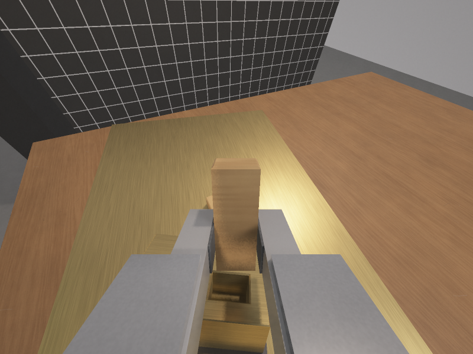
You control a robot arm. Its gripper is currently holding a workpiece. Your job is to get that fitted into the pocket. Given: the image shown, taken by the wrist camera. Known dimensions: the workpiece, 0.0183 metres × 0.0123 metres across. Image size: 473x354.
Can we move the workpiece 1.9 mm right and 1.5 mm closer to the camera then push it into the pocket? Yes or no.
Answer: No. That move goes the wrong way. Swing the workpiece's rear end 4 deg right and 3 deg closer to the camera, pivoting on its tip. Twist it 3 deg clockwise, as seen from its rear end. Move the workpiece 1.9 mm left and 1.5 mm closer to the camera. Then slide it straight in.

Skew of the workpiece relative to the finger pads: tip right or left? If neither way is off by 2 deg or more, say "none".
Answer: none
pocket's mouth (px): [229, 285]
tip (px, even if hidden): [235, 261]
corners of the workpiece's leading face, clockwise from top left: [220, 253], [251, 253], [253, 270], [218, 270]
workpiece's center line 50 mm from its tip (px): [235, 168]
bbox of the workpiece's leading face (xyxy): [218, 253, 253, 270]
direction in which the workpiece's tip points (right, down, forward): [0.00, 0.93, 0.37]
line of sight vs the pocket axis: 33 deg
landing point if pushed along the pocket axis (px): [233, 283]
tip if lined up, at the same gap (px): [232, 263]
